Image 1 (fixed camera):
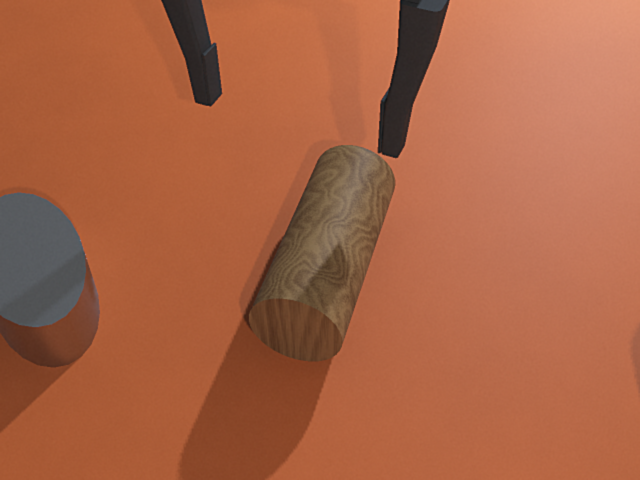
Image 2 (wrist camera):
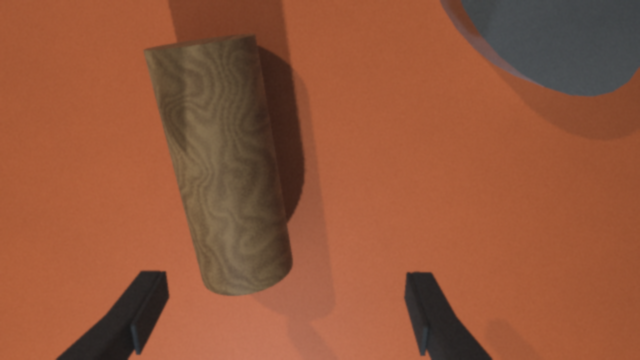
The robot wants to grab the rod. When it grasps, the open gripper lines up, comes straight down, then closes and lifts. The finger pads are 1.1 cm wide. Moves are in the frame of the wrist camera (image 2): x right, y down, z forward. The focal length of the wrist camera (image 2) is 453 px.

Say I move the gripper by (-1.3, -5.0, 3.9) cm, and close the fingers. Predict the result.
It's held firmly, and lifts cleanly.

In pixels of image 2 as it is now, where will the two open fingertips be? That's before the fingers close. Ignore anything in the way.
(167, 146) and (356, 147)

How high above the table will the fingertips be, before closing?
0.9 cm

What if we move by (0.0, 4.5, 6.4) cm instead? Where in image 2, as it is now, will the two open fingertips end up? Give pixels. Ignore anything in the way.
(212, 345) and (380, 346)

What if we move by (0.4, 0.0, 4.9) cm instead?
(214, 258) and (394, 259)
